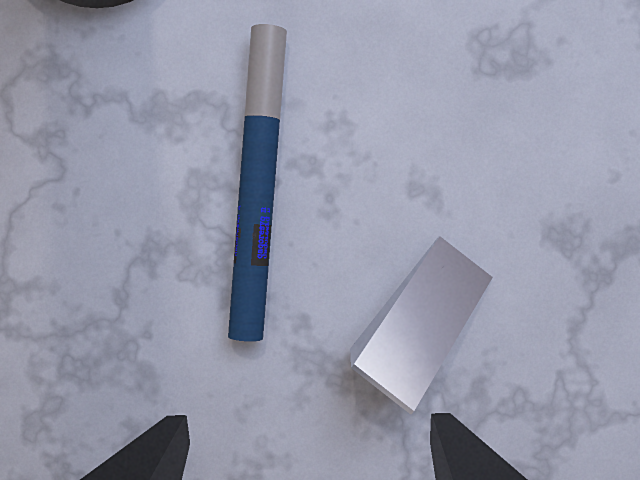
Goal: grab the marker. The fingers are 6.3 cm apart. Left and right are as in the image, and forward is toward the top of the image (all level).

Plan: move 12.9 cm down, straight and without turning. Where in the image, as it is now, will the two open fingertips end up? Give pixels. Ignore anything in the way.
(256, 339) and (391, 338)

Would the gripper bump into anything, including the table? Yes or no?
Yes
